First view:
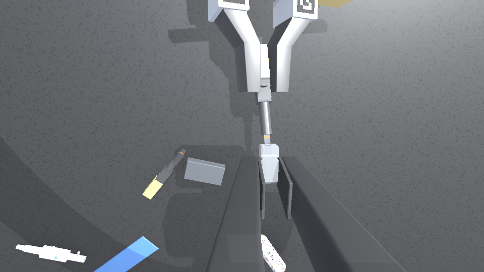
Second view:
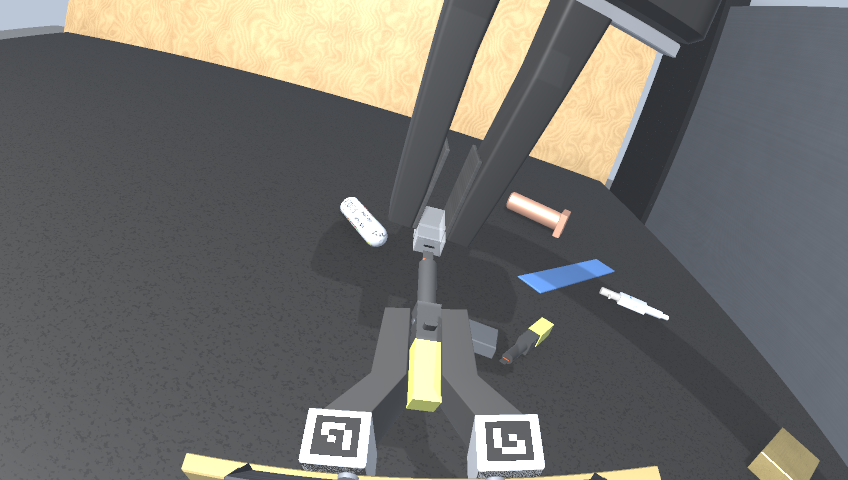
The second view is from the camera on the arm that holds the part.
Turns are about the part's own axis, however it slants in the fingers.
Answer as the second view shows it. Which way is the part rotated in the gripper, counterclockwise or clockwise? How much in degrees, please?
14 deg clockwise
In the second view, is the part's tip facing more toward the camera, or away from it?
away
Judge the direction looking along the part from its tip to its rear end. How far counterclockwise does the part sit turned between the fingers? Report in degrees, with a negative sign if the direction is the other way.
+14
